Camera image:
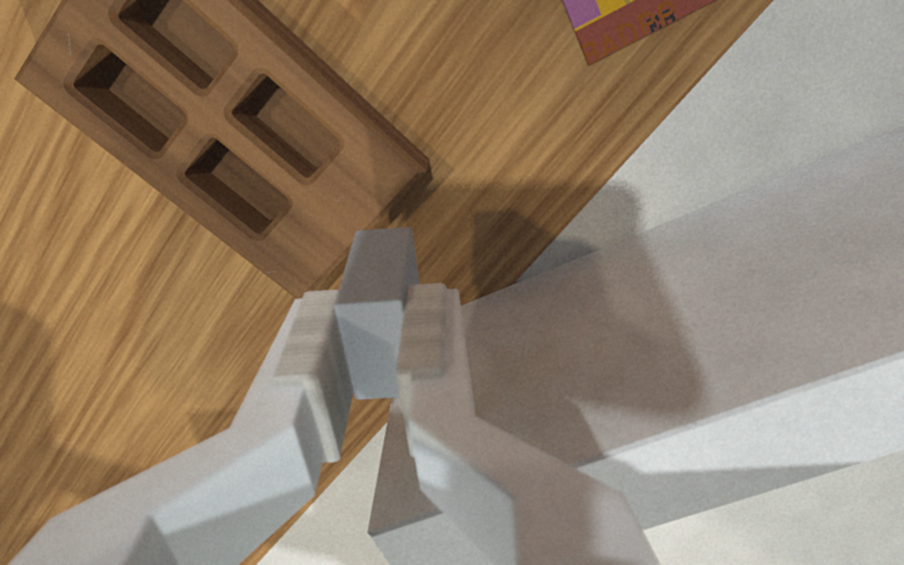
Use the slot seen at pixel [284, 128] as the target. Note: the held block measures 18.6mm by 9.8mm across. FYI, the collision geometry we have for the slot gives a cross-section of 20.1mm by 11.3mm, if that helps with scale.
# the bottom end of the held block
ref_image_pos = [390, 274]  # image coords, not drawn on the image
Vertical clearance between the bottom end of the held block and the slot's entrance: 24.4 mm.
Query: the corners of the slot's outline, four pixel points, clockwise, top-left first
[260, 71], [340, 142], [306, 181], [227, 114]

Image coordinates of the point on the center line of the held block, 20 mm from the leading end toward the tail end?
[378, 344]

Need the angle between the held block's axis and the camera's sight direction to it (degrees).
33 degrees

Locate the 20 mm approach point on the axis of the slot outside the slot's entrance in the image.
[253, 151]

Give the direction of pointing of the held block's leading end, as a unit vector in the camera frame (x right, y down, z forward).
[0.01, -0.55, 0.84]

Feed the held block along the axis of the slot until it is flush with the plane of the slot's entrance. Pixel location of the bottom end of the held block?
[402, 227]

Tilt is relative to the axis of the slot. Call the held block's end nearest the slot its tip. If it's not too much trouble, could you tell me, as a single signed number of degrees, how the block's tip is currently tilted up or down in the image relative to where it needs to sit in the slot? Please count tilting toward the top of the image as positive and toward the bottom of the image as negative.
+8°

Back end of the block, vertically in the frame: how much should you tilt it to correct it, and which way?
8°, up

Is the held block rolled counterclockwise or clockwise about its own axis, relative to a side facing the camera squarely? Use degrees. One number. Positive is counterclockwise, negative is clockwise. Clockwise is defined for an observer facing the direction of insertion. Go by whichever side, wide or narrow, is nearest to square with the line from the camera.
16

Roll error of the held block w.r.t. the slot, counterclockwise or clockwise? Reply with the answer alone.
Clockwise

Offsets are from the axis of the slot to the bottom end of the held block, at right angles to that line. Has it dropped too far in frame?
Yes

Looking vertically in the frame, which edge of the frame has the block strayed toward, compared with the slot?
The bottom edge

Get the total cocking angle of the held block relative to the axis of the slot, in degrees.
8 degrees
